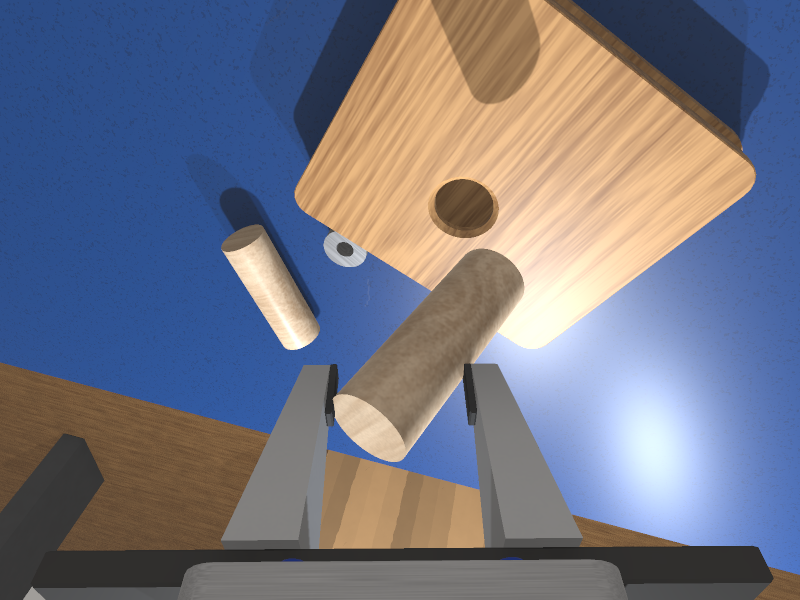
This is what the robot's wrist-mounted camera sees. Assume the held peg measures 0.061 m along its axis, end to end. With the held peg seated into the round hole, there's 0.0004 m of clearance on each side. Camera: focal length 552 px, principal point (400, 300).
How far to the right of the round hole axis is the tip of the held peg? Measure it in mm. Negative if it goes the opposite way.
13.3
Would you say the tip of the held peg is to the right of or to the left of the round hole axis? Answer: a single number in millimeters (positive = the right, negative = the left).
13.3
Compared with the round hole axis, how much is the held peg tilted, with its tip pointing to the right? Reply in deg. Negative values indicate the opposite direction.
21
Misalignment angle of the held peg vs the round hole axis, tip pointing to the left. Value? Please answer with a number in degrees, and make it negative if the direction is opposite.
-21
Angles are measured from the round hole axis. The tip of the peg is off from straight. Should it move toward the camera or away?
away
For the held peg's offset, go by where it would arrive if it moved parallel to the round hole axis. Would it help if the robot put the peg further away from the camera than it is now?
Yes
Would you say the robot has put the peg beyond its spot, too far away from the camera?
No
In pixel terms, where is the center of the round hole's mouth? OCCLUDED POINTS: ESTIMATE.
(462, 208)
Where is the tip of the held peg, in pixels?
(491, 279)
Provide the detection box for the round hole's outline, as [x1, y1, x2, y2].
[433, 181, 493, 233]
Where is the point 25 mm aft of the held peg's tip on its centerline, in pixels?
(447, 331)
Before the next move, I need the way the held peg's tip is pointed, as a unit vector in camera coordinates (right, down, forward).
[0.56, -0.58, 0.60]
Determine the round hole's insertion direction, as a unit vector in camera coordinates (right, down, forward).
[0.22, -0.65, 0.73]
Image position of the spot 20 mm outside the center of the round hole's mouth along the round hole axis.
(454, 240)
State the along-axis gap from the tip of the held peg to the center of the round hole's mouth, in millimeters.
43.7
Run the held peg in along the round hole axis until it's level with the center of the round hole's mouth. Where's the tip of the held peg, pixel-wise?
(503, 201)
